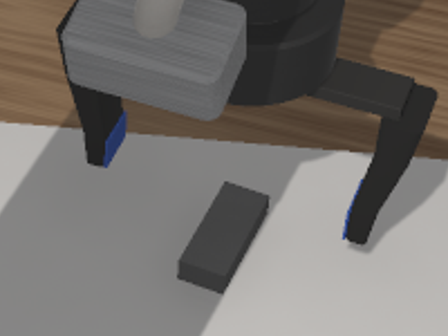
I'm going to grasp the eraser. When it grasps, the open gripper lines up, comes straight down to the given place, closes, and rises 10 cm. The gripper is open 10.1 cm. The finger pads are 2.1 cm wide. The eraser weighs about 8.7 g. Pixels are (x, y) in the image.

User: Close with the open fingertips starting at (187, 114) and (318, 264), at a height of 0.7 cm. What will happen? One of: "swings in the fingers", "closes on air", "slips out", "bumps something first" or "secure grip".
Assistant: slips out
